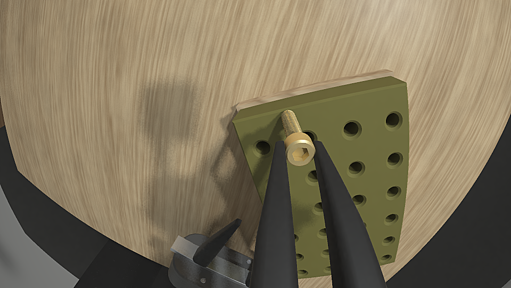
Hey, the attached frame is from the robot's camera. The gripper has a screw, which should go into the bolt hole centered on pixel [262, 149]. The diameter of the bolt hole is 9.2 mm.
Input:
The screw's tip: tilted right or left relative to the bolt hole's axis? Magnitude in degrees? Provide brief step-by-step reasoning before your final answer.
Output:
Tip at (287, 116)
30 mm back along its center line: (296, 142)
If it were straight, that would be at (286, 138)
The difference has a component of 11.0 px right
At about 2.31 px/mm, that's 11.0 / 2.31 = 4.8 mm
Its back end leans asin(4.8 / 30) = 9° that way, so its tip points left
Final answer: 9 deg left

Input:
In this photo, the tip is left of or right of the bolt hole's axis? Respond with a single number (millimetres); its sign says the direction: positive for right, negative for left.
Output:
10.7

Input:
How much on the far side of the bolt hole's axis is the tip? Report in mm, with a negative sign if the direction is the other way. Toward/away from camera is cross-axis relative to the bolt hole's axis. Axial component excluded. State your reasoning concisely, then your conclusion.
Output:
Tip at (287, 116), bolt hole at (262, 149)
Gap along the axis ≈ 1.6 mm
Pushed straight in, it lands at (288, 115)
Its miss has a component of 38.0 px towards the camera
Scale that way ≈ 1.59 px/mm
Offset = 38.0 / 1.59 = 23.9 mm
Final answer: -23.9

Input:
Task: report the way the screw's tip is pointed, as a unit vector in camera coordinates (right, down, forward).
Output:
[0.00, -0.48, 0.87]
